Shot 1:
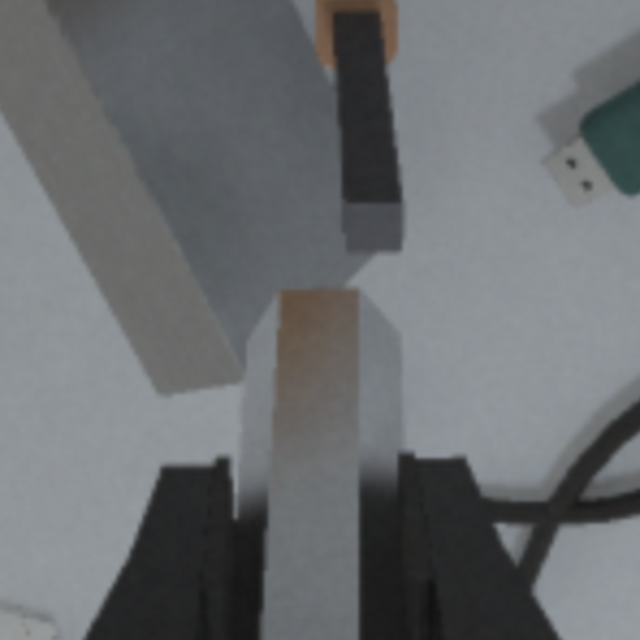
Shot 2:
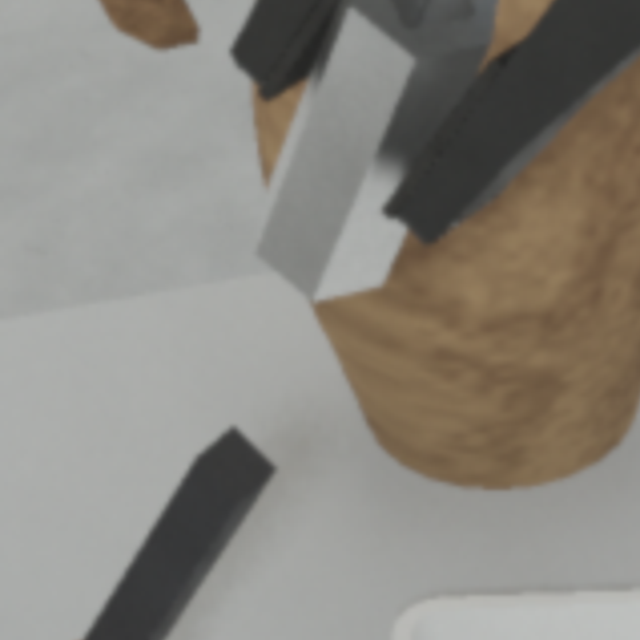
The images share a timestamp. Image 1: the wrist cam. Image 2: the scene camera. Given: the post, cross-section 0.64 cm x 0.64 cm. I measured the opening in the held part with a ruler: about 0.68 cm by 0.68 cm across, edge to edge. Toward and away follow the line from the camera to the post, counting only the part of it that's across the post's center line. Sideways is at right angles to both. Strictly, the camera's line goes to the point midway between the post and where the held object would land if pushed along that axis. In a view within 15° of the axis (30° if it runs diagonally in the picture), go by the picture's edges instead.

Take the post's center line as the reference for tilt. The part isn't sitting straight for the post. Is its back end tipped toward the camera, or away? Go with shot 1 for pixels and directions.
Away
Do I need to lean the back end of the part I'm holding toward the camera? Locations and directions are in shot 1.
Yes.
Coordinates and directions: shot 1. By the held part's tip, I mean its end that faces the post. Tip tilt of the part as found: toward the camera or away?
As found, the tip is tilted 9° toward the camera.
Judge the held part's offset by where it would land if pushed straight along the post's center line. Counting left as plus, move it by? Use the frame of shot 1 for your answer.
-6 mm
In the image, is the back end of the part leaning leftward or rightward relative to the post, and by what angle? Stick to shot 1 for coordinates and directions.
Leftward, 3°
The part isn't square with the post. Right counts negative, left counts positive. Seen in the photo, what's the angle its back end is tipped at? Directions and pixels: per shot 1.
3°
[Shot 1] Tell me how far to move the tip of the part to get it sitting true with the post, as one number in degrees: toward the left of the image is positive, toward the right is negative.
3°
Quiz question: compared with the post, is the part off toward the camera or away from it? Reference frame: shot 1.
Toward it
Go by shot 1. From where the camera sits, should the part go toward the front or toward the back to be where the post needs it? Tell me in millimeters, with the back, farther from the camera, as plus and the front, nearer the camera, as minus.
+6 mm
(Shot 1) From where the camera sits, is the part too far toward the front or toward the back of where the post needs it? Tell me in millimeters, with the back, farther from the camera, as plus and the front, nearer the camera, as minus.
-6 mm
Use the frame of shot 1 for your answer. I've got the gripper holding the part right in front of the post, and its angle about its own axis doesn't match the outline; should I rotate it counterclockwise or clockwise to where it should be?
Rotate it 27° counterclockwise.
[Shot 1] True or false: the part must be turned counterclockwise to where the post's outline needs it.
True
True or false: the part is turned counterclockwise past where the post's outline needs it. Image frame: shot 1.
False
